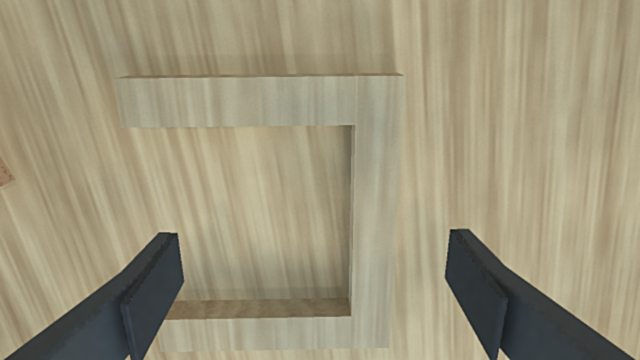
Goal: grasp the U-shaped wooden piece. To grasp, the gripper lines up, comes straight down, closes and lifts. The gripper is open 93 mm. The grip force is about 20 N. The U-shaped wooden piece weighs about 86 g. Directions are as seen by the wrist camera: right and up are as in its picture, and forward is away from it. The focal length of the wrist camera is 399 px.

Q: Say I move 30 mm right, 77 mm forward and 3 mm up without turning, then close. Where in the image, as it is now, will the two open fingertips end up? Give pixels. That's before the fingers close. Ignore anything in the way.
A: (285, 224) and (456, 222)

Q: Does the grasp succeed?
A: Yes

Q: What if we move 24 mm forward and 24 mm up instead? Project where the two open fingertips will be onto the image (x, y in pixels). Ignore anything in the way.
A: (202, 187) and (428, 184)

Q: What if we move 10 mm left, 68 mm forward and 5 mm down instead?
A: (208, 241) and (387, 239)
